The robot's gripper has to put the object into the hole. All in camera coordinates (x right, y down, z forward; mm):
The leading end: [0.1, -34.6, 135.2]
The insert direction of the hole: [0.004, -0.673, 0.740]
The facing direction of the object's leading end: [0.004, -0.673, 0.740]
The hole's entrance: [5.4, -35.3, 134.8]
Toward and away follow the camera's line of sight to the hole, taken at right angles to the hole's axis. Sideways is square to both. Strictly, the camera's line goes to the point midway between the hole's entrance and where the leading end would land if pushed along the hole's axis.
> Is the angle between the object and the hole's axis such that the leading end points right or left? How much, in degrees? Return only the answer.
0°
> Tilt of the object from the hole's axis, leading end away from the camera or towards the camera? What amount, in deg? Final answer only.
0°
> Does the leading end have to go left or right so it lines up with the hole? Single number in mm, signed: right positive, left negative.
+5
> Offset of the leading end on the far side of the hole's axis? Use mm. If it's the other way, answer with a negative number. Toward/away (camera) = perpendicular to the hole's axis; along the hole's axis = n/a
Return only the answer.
+1
